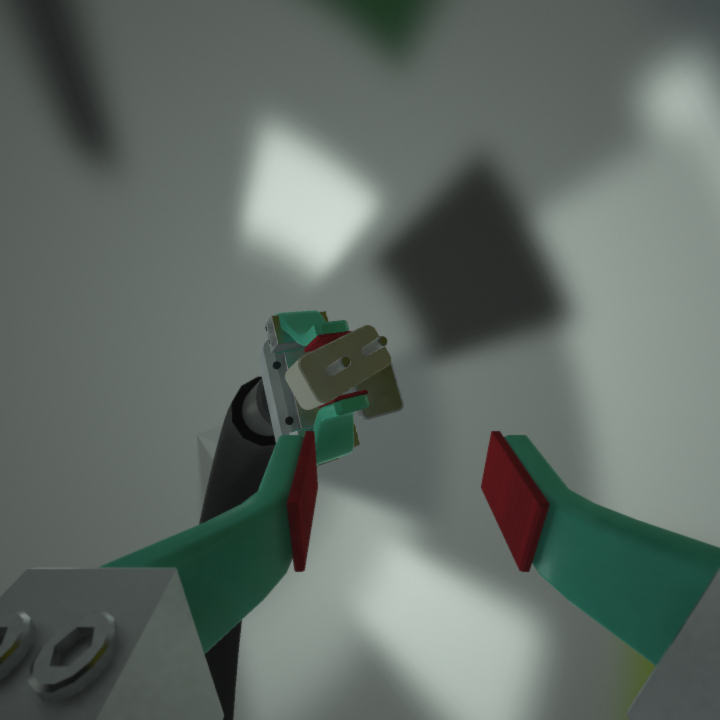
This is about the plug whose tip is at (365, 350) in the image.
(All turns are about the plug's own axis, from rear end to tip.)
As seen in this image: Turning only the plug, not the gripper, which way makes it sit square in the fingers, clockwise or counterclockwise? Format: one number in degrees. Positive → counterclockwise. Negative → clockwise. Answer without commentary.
-17
